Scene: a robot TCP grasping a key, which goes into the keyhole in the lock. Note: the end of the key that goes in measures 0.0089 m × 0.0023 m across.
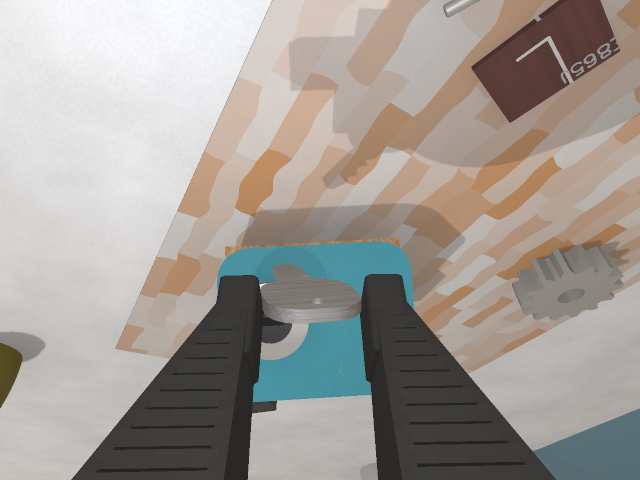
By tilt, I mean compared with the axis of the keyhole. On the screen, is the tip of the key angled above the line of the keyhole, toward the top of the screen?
Yes
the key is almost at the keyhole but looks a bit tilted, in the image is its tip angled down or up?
its tip is angled up.
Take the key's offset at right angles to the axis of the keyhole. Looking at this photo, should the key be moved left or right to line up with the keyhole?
It should be moved left.
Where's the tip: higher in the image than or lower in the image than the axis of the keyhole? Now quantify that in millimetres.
higher, 18.5 mm
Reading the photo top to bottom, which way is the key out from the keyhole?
Toward the top
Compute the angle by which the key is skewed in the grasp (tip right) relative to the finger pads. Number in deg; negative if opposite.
-14.4
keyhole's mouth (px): [270, 321]
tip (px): [285, 267]
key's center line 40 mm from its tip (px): [318, 310]
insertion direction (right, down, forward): [-0.03, 0.01, 1.00]
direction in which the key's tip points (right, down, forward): [-0.27, -0.18, 0.95]
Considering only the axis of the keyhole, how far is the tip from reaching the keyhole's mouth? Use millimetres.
Hard to tell when looking along the axis: roughly 0 to 15 mm. A side view would help.
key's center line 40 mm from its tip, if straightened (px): [275, 276]
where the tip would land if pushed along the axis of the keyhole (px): [286, 266]
